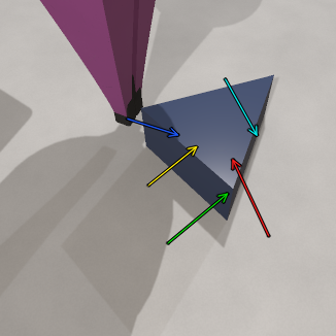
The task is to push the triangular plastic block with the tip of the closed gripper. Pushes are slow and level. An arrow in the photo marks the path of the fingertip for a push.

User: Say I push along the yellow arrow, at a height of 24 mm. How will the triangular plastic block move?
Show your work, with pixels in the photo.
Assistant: The push goes from (148, 185) to (196, 146).
In the photo, it goes mostly right.
The center of mass is at (215, 139). Projected to the push's height, it's at (215, 130).
The push's line passes through the center of mass.
Pushing right, through the center of mass, slides it with almost no turn.
Answer: It slides along with almost no turn.
